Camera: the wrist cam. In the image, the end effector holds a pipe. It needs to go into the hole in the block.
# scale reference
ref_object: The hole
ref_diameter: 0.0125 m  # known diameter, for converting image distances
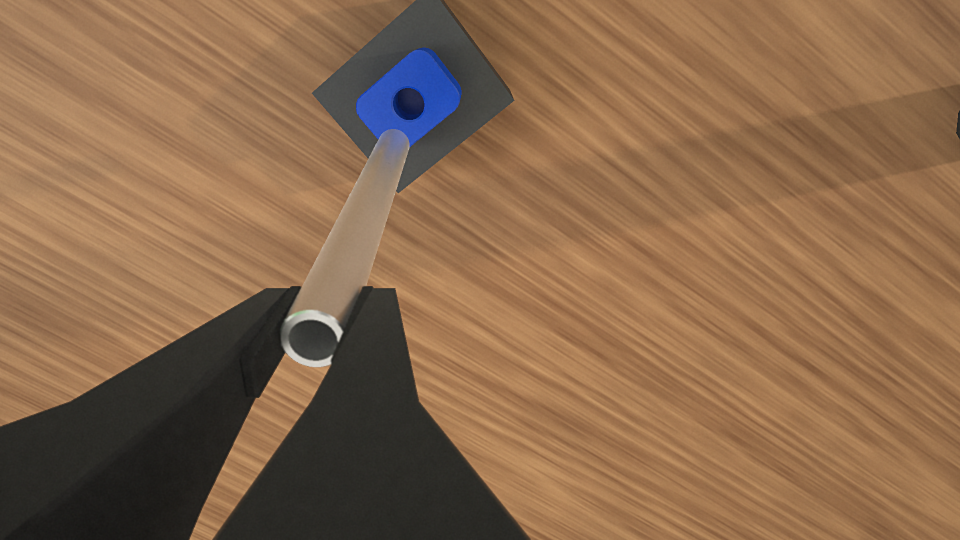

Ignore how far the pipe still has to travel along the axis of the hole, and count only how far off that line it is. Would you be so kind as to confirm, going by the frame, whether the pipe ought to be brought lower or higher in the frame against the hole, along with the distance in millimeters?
Higher, 8.1 mm
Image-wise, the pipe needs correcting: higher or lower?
Higher
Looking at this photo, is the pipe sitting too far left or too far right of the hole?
It's sitting too far left.
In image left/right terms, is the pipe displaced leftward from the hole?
Yes
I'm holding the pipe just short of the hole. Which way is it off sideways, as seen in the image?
Left.
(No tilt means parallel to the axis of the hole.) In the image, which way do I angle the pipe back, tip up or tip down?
Tip down
